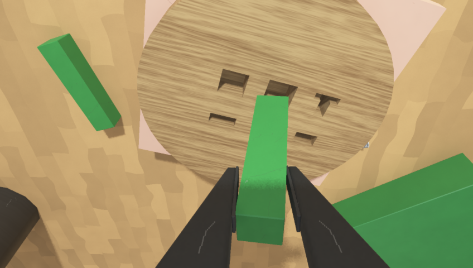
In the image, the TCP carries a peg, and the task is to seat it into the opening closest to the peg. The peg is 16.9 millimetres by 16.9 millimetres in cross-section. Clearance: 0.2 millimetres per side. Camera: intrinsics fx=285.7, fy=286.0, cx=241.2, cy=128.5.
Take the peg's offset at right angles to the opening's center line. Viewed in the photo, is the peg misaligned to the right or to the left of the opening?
Left
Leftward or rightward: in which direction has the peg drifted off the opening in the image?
Leftward
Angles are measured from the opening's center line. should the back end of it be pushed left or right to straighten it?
right
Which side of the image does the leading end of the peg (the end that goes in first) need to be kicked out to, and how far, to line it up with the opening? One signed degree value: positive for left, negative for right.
5.9°
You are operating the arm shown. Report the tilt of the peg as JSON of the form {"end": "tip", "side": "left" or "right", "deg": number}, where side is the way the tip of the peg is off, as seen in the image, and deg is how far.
{"end": "tip", "side": "right", "deg": 5.9}
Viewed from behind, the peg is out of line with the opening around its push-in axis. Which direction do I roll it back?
Clockwise
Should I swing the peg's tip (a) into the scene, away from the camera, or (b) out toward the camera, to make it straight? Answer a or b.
b
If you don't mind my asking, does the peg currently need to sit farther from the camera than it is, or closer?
farther
